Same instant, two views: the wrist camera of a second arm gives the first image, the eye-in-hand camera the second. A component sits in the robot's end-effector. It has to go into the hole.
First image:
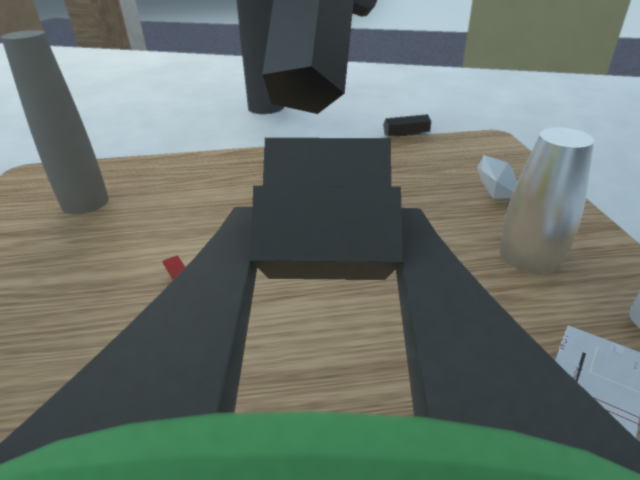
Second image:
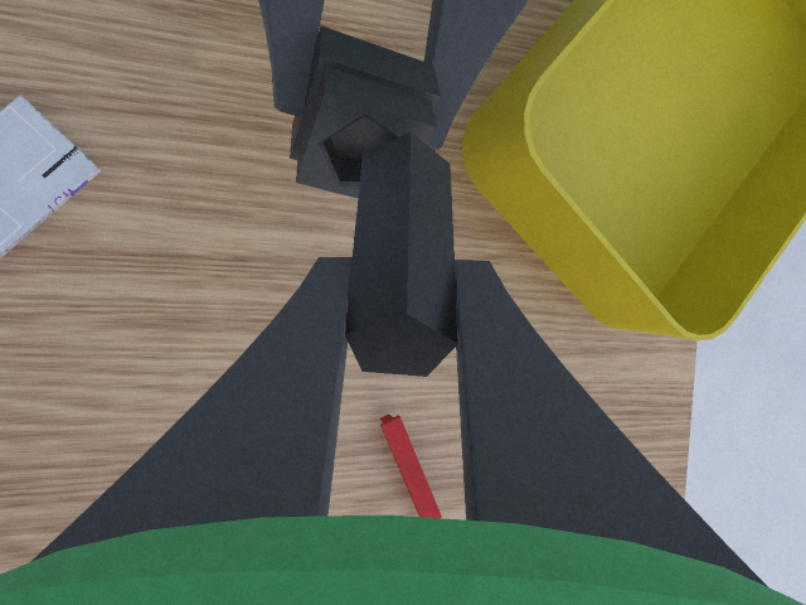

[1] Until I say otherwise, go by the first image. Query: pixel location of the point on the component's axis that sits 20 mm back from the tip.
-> [311, 10]
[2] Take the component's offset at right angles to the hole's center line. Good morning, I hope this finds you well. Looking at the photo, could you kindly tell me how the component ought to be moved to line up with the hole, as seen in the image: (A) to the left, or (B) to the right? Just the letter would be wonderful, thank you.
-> B
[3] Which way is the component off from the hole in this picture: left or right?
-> left
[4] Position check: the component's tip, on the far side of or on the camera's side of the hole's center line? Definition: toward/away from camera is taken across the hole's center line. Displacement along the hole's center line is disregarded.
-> Camera's side
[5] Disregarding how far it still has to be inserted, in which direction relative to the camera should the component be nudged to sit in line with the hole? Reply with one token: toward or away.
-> away
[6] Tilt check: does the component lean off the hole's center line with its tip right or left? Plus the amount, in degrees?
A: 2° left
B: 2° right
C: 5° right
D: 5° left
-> D
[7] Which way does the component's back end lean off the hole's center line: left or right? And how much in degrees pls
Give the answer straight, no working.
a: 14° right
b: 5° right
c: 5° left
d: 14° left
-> b
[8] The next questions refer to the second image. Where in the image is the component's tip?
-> [405, 170]
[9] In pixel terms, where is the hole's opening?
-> [364, 155]
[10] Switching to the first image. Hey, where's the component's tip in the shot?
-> [301, 91]
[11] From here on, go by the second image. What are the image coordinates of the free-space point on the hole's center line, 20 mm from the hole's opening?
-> [367, 218]
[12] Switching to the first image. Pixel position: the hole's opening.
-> [327, 160]
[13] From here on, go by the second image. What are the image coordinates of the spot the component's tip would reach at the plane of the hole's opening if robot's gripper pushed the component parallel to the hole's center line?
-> [400, 134]
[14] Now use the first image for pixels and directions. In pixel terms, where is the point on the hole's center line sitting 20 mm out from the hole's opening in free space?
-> [328, 76]
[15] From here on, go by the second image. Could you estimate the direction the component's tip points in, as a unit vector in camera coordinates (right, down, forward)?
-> [0.02, -0.78, 0.62]
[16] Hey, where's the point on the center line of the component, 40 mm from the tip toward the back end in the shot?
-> [400, 339]
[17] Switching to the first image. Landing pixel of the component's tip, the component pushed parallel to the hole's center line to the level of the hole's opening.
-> [300, 146]
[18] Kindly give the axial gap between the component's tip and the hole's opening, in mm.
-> 12.0 mm
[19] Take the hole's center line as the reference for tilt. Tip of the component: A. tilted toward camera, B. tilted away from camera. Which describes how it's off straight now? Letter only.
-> A
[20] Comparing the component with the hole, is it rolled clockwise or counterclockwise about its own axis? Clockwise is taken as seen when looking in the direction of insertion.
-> Clockwise
